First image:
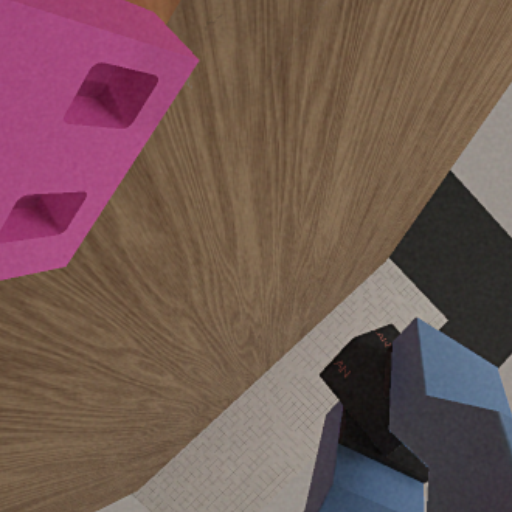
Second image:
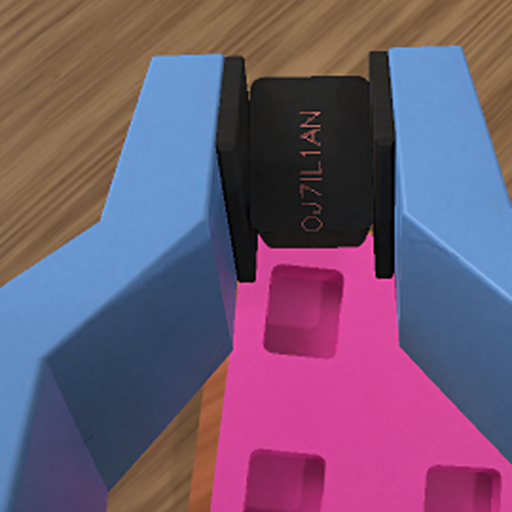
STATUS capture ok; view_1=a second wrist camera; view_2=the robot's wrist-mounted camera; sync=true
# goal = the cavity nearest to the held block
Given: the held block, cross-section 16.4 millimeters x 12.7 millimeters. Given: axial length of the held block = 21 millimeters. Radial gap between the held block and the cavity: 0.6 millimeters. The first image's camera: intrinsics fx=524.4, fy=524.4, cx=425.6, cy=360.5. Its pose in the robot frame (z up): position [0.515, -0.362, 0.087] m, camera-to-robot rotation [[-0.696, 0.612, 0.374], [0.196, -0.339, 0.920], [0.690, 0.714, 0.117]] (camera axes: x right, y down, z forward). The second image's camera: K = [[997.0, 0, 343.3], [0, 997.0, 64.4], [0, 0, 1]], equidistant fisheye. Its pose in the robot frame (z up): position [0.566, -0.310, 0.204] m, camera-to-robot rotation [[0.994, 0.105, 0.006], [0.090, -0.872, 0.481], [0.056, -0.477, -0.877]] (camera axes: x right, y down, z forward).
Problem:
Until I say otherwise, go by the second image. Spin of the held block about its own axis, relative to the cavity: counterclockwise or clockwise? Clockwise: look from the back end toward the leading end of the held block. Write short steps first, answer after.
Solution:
Across its leading end, its midline runs from (262, 183) to (364, 181)
Matched to the cavity, that would run from (263, 177) to (364, 187)
So it's rolled about 7° counterclockwise
Answer: counterclockwise

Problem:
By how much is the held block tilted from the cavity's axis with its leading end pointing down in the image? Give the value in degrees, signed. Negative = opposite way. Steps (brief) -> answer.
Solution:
Leading end at (313, 182)
20 mm back along its center line: (311, 154)
If it were straight, that would be at (319, 113)
The difference has a component of 39.5 px down in the image
At about 8.62 px/mm, that's 39.5 / 8.62 = 4.6 mm
Its back end leans asin(4.6 / 20) = 13° that way, so its leading end points up in the image
Answer: -13

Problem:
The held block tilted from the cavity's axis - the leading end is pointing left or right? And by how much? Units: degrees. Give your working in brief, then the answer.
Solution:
Leading end at (313, 182)
20 mm back along its center line: (311, 154)
If it were straight, that would be at (319, 113)
The difference has a component of 7.2 px left
At about 9.48 px/mm, that's 7.2 / 9.48 = 0.8 mm
Its back end leans asin(0.8 / 20) = 2° that way, so its leading end points right
Answer: 2° right
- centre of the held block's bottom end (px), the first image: (356, 348)
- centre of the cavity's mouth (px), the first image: (113, 98)
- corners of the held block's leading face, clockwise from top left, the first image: (352, 337), (394, 322), (360, 357), (316, 377)
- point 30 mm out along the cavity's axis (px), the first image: (227, 214)
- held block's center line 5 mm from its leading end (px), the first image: (372, 367)
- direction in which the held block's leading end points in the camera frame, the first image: [-0.64, -0.76, 0.11]
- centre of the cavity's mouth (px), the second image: (304, 311)
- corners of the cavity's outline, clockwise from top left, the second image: (272, 262), (345, 270), (336, 360), (261, 352)
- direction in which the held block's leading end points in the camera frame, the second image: [-0.02, 0.26, 0.96]
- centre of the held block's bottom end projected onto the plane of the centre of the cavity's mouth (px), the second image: (303, 315)
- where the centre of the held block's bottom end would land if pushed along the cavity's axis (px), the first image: (110, 98)
